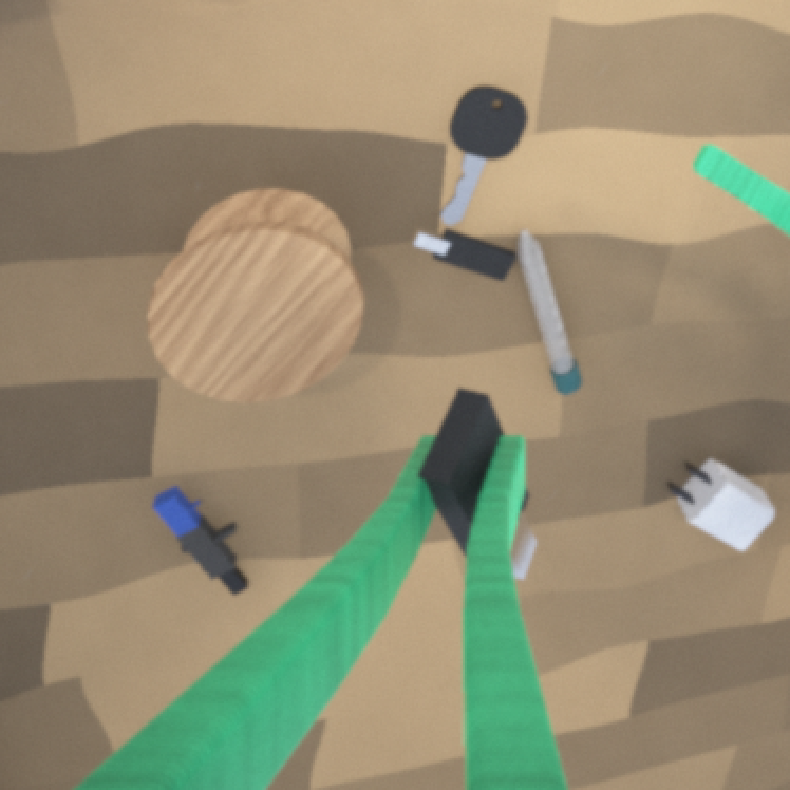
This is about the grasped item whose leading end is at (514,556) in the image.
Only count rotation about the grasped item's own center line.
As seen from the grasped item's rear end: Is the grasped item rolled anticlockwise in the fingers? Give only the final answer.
No
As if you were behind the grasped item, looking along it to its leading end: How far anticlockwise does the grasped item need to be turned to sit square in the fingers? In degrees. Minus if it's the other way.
+17
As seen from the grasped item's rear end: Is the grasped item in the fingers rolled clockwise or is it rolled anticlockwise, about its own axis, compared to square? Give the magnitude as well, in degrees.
17° clockwise
